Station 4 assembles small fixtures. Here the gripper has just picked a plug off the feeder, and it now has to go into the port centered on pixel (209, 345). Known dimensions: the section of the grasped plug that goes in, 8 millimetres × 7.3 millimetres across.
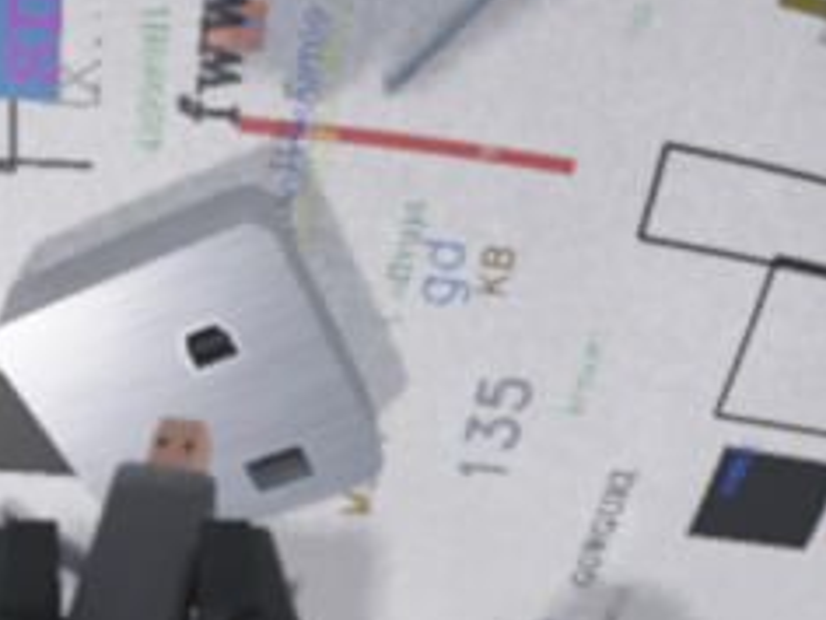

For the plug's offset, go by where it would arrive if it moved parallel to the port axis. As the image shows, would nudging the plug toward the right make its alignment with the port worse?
No
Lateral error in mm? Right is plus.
-3.3 mm
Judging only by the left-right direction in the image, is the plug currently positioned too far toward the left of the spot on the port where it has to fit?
Yes
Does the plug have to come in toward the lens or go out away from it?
out
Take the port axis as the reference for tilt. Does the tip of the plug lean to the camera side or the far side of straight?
It leans to the camera side, by 5°.
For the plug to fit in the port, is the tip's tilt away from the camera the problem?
No
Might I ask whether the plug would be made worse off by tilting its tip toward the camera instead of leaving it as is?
Yes
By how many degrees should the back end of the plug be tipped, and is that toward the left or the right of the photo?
8°, toward the right.
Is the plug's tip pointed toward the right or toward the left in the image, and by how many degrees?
Toward the right, 8°
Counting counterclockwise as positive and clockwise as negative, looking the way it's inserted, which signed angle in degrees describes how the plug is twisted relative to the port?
-28°
